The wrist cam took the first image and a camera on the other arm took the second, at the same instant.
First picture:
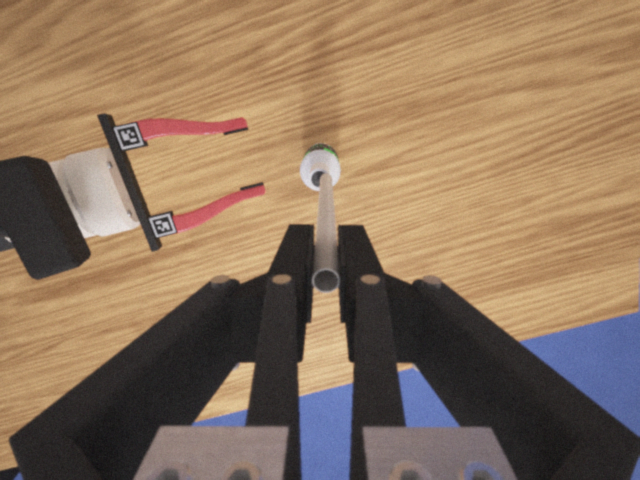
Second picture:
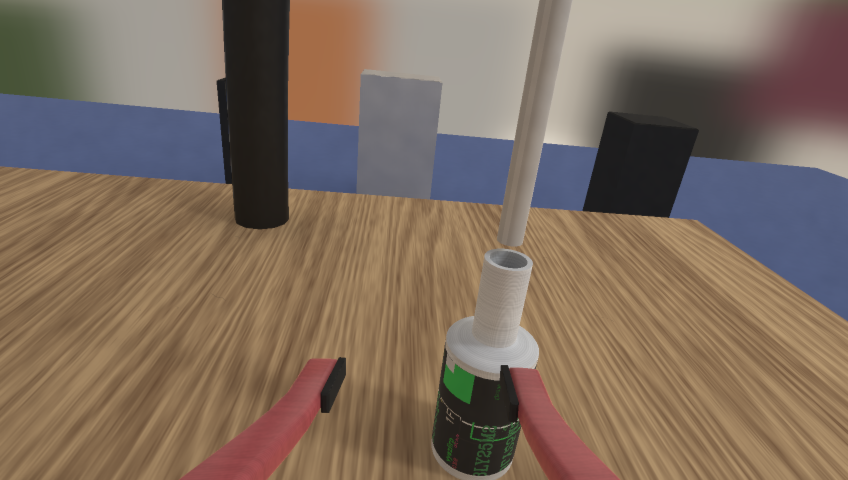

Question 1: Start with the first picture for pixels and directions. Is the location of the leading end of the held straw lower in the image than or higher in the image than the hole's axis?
Higher
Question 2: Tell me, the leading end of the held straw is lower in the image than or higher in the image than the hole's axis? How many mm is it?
Higher, 1.0 mm
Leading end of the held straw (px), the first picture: (326, 179)
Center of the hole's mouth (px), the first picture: (319, 179)
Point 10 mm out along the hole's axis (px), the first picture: (319, 182)
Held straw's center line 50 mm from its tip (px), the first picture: (326, 195)
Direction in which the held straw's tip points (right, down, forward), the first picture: [0.00, -0.38, 0.92]
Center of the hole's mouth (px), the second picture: (508, 259)
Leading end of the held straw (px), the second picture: (509, 240)
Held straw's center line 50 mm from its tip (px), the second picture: (538, 90)
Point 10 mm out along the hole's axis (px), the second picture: (513, 232)
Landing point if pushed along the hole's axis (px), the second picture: (507, 252)
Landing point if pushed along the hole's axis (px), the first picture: (326, 178)
